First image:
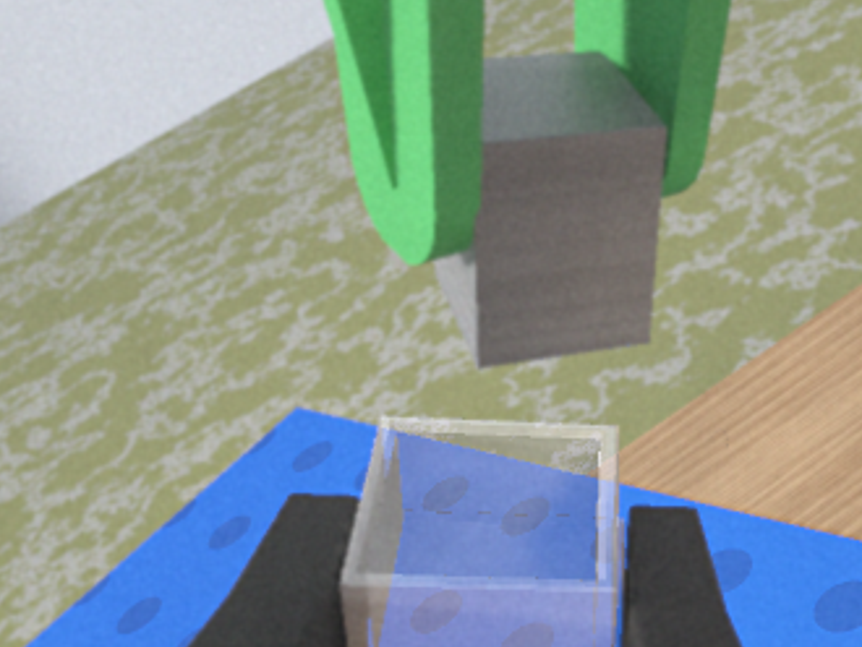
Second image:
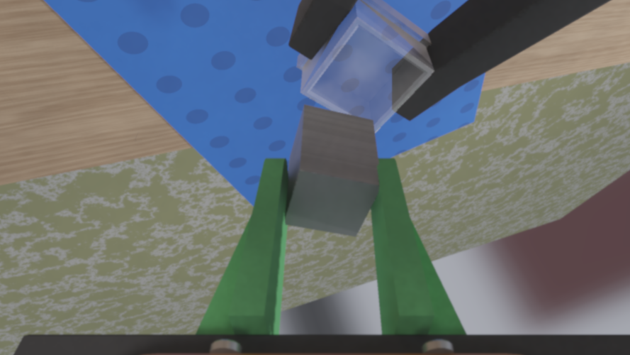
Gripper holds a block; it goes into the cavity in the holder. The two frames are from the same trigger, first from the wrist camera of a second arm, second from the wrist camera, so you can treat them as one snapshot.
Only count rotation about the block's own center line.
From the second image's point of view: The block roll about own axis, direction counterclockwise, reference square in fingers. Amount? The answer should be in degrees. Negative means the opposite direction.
-15
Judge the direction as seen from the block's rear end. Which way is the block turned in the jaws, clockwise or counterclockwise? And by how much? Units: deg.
Clockwise, 15°
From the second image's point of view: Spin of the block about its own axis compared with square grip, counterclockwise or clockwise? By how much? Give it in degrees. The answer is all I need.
Clockwise, 15°
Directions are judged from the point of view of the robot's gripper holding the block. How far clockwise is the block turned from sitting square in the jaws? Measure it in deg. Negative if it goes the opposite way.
15
